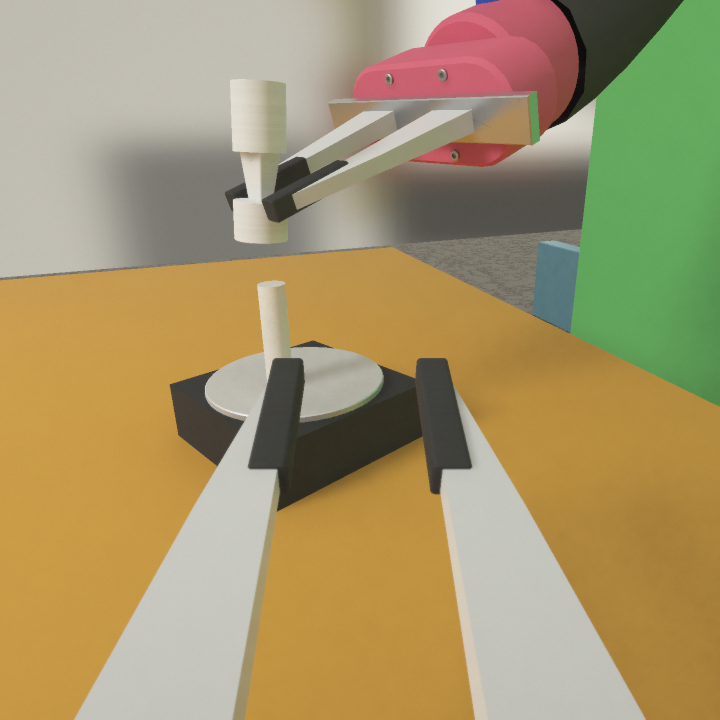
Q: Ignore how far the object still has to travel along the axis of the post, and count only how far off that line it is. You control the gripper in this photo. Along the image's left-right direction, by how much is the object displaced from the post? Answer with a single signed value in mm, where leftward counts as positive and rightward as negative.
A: +2.3 mm
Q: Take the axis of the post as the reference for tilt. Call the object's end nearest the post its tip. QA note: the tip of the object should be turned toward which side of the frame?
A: Right
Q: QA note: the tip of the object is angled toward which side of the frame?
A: Left
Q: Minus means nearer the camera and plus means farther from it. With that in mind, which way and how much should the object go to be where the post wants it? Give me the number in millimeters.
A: -3.5 mm
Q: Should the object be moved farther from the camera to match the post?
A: No
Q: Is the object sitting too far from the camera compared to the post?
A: Yes
